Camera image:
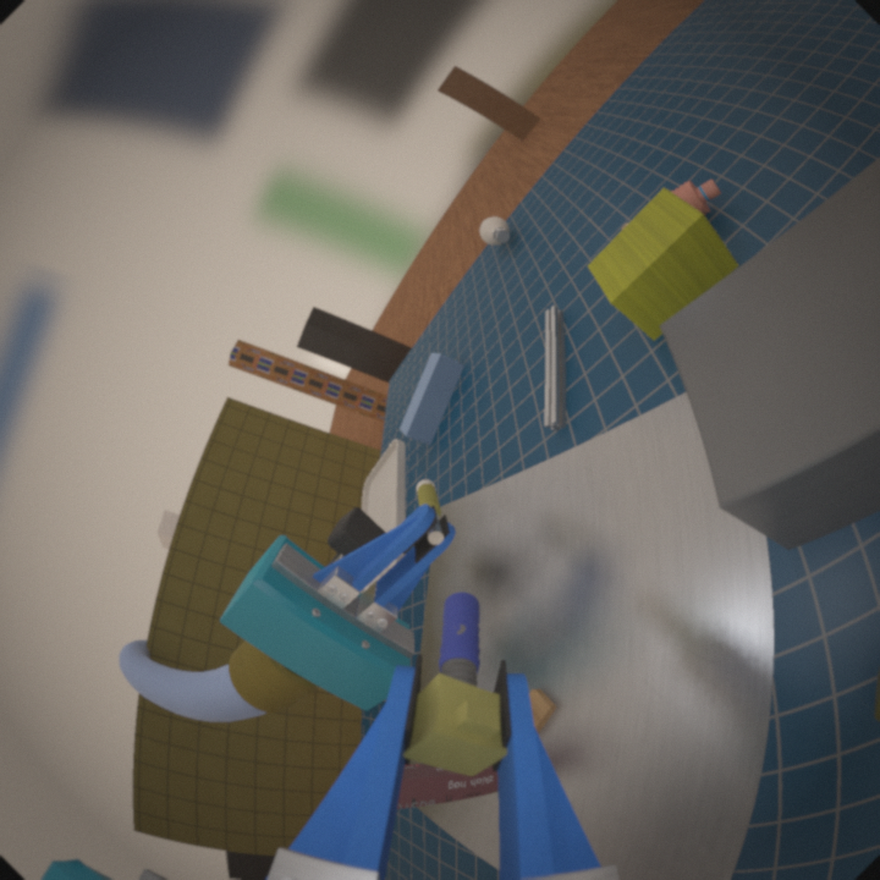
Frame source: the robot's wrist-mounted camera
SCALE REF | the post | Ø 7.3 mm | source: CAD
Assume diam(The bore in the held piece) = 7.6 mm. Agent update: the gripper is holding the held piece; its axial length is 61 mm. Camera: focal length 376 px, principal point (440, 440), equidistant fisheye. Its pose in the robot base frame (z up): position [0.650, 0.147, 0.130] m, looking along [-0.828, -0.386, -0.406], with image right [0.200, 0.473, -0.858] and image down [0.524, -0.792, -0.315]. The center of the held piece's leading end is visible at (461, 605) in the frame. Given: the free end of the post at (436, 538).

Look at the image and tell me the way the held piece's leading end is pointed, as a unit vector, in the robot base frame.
[-0.91, -0.15, -0.38]
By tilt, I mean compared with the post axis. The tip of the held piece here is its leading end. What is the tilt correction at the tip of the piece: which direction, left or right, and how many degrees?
Left, 10°
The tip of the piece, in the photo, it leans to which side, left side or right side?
right
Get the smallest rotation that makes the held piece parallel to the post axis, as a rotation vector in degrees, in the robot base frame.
[-4, 8, 5]
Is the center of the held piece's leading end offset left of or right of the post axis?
right
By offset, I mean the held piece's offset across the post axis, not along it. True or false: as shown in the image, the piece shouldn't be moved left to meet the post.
False
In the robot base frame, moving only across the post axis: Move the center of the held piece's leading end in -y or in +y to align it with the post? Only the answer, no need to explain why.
-y
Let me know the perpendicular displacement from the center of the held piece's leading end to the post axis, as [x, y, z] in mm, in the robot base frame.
[0.0, -2.7, 3.0]
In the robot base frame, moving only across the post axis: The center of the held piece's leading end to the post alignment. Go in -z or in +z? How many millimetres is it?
+z, 3 mm
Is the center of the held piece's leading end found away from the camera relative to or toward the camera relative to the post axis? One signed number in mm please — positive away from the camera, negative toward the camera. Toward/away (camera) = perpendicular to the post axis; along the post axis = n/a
0
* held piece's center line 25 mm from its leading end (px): (459, 655)
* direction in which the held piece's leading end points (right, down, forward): [0.07, -0.23, 0.97]
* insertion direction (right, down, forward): [-0.10, -0.21, 0.97]
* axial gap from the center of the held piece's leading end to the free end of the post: 56 mm
